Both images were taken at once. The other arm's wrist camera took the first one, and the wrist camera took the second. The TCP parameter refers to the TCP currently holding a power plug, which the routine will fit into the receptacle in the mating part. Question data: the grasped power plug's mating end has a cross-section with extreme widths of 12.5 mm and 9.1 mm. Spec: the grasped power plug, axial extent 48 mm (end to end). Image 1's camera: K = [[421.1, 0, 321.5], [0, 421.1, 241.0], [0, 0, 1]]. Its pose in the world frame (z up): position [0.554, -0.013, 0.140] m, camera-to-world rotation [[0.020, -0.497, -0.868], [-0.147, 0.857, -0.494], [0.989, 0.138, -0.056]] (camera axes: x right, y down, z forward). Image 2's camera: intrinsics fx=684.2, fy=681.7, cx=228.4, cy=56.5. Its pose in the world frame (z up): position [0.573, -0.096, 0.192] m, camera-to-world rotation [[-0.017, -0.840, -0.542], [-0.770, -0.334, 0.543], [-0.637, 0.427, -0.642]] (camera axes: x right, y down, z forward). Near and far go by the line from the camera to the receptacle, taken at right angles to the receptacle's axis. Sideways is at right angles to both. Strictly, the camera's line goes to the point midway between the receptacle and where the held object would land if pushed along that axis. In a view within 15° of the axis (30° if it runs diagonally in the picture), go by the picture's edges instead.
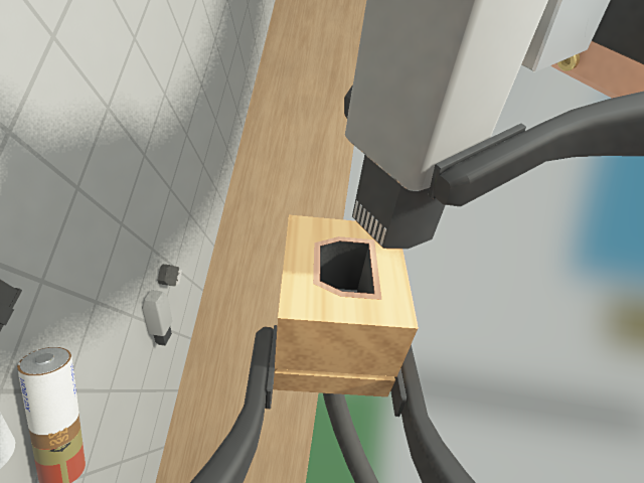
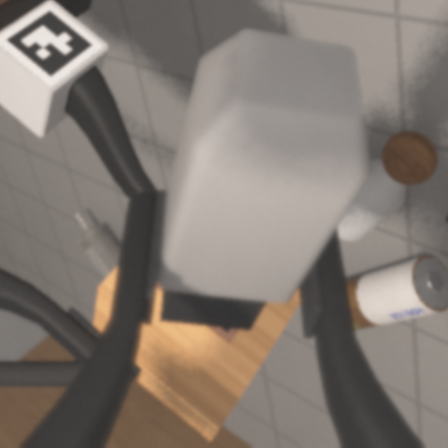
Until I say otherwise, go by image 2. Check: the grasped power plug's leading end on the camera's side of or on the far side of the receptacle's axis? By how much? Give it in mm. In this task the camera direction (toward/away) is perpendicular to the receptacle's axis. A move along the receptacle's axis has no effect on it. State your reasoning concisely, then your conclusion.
Image 2: leading end at (206, 294), receptacle at (210, 283)
Image 1: leading end at (387, 225), receptacle at (346, 265)
Let g be the gap along the axis, d the offset away from image 2's camera, and s the offset to the right in image 2
s ≈ 0.1 mm
In image 2 it looks -1.6 mm out along the axis: 0.45 g + 0.89 d = -1.6
In image 1 it looks 8.1 mm out along the axis: 0.71 g - 0.29 d + 0.64 s = 8.1
Solving: g = 8.8 mm, d = -6.2 mm
=> 6.2 mm to the camera's side
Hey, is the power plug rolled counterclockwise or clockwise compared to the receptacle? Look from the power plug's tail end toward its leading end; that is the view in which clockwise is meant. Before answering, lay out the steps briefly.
Across its leading end, its midline runs from (162, 289) to (250, 299)
Matched to the receptacle, that would run from (171, 267) to (243, 322)
So it's rolled about 33° counterclockwise
=> Counterclockwise
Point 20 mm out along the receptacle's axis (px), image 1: (365, 171)
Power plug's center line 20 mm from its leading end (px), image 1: (418, 116)
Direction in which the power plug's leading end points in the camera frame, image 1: [-0.11, 0.74, 0.67]
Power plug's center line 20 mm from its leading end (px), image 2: (236, 224)
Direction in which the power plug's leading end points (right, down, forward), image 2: [-0.20, 0.67, 0.71]
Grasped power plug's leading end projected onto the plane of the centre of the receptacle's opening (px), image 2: (196, 319)
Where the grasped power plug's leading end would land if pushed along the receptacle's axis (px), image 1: (377, 261)
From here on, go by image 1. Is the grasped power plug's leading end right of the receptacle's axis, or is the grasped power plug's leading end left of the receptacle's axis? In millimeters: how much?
5.4 mm right
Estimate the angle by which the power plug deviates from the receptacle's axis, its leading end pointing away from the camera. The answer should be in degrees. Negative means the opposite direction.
0
